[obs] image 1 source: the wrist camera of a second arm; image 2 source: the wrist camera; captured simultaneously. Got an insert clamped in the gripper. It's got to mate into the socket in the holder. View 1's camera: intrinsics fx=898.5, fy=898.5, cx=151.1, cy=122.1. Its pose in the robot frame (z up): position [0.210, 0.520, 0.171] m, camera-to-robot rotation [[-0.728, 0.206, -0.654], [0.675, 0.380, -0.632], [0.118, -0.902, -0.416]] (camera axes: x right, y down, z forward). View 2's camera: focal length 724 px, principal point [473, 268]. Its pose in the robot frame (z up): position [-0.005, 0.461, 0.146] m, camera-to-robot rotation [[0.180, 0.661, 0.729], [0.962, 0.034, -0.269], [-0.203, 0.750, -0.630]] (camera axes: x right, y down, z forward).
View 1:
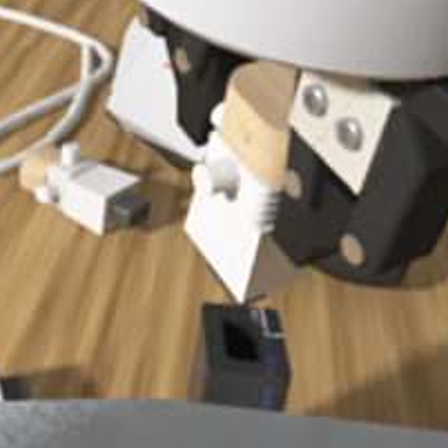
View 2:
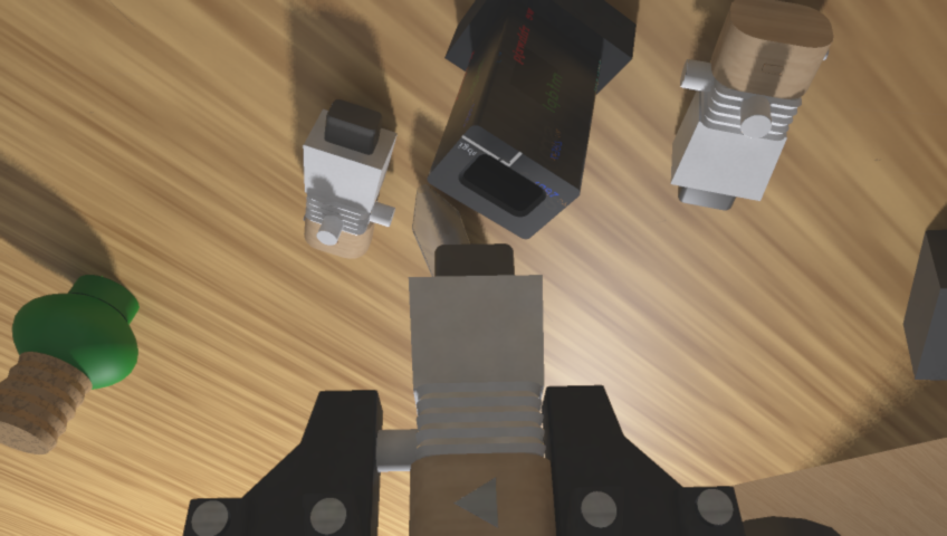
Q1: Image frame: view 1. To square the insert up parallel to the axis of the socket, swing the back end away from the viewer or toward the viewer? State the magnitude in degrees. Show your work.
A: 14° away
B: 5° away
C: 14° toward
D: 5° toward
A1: If it were straight, the insert would be seen about 56° from end-on
It's seen about 42° from end-on
Its back end leans 56 - 42 = 14° toward the viewer, so its tip points away from the viewer
=> A
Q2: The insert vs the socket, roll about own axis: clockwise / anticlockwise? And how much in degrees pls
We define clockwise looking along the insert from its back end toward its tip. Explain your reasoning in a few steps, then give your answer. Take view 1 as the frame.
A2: Across its tip, its midline runs from [219, 259] to [252, 303]
Matched to the socket, that would run from [234, 257] to [237, 305]
So it's rolled about 31° anticlockwise
=> 31° anticlockwise
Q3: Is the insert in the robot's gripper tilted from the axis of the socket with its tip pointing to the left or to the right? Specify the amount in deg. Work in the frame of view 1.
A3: 3° left
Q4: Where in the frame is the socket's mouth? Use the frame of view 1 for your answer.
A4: [244, 337]
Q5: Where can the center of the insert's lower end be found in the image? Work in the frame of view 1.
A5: [235, 280]
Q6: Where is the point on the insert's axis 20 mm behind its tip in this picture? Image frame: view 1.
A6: [254, 212]
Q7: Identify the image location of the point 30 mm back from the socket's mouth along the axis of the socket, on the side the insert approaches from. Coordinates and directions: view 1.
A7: [269, 216]
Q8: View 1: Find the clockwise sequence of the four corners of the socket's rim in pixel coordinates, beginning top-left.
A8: [223, 316], [259, 320], [266, 360], [228, 357]
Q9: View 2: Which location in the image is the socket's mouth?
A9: [502, 186]
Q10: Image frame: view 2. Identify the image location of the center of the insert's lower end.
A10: [473, 255]
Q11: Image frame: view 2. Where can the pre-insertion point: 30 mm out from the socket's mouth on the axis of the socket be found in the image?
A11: [467, 320]
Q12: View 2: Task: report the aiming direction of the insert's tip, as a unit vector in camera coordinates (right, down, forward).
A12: [-0.02, -0.85, 0.53]
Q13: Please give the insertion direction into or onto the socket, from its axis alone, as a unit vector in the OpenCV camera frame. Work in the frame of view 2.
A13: [0.20, -0.75, 0.63]
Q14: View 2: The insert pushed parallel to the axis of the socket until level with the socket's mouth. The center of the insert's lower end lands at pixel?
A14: [489, 198]
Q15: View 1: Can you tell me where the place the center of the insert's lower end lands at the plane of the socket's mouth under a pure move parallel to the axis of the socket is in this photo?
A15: [225, 336]
